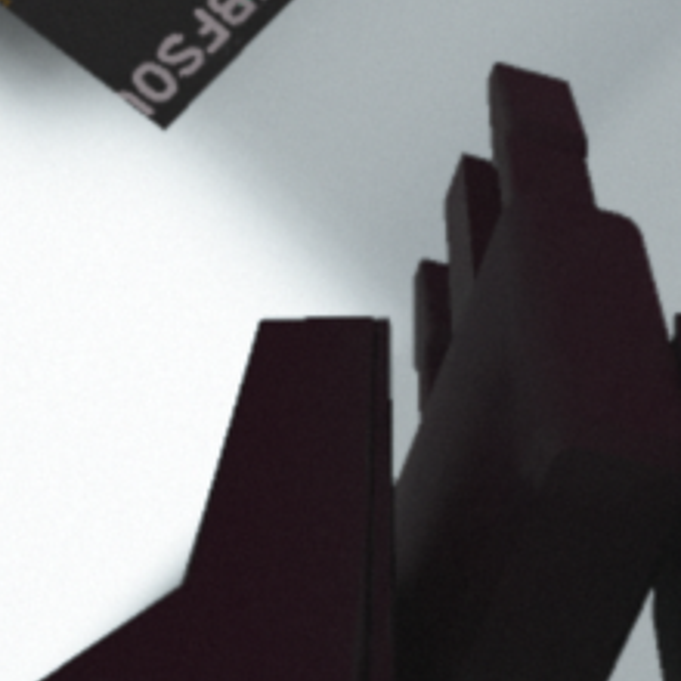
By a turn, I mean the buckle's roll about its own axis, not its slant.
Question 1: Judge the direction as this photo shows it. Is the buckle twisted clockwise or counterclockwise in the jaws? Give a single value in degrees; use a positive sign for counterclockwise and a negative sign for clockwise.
-18
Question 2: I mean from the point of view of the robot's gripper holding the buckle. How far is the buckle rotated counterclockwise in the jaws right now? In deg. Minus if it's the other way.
-18
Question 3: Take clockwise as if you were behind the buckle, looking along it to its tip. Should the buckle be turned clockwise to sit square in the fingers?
no
